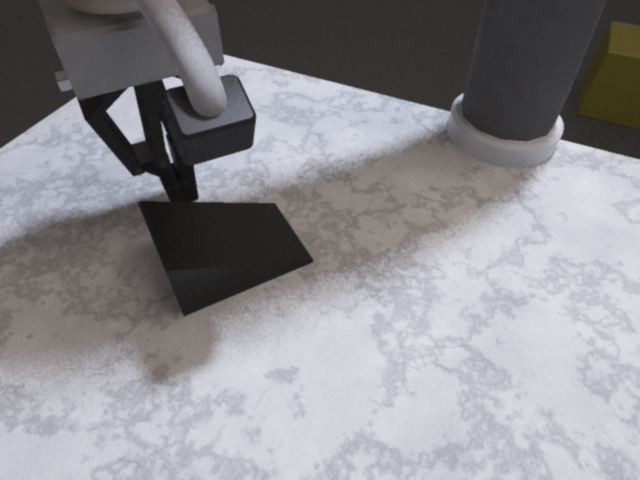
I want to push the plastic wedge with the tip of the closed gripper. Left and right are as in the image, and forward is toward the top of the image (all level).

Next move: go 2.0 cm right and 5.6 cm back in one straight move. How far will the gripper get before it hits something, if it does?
About 1.5 cm
